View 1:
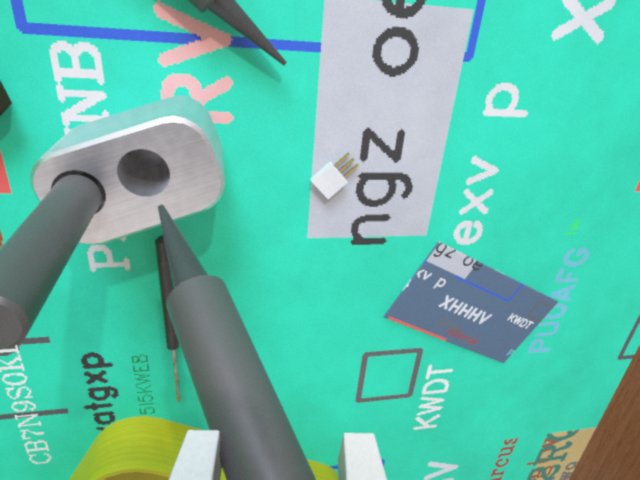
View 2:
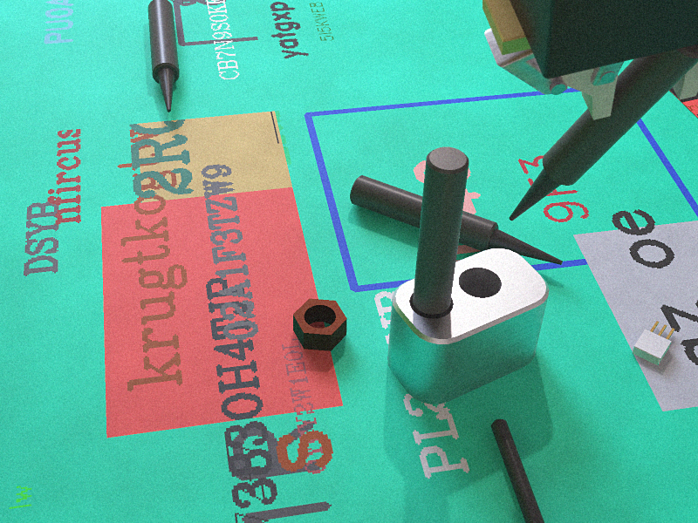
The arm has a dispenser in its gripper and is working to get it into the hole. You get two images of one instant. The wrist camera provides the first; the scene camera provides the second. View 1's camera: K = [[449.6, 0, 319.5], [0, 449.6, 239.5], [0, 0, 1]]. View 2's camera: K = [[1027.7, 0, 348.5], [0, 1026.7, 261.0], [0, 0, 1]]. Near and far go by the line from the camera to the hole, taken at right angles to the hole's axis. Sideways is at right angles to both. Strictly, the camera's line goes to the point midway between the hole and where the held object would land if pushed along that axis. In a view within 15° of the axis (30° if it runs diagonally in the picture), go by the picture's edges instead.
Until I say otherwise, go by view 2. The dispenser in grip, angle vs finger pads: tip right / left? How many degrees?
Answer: 27° left
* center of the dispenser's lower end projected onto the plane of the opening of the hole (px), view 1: (170, 170)
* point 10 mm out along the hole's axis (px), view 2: (482, 263)
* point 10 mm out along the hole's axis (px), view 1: (139, 184)
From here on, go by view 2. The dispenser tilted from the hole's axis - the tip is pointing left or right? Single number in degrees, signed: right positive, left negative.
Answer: -24
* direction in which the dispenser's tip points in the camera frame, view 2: [-0.38, 0.49, 0.79]
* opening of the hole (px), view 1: (143, 173)
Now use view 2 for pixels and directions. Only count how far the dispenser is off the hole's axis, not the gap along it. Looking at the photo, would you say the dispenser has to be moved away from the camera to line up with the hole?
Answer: No
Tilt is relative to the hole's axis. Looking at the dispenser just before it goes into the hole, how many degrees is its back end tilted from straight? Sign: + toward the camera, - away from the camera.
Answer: +9°
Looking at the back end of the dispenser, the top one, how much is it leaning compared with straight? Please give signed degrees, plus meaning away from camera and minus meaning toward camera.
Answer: -9°
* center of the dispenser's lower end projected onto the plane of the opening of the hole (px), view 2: (500, 277)
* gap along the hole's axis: 30.8 mm
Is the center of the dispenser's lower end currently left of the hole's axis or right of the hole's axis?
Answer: right
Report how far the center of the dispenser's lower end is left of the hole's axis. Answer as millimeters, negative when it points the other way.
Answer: -7.6
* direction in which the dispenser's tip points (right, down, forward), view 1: [-0.46, -0.67, 0.58]
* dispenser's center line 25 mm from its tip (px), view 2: (547, 181)
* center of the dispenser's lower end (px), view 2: (511, 218)
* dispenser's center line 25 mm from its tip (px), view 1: (186, 270)
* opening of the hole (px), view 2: (479, 282)
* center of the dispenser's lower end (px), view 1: (161, 207)
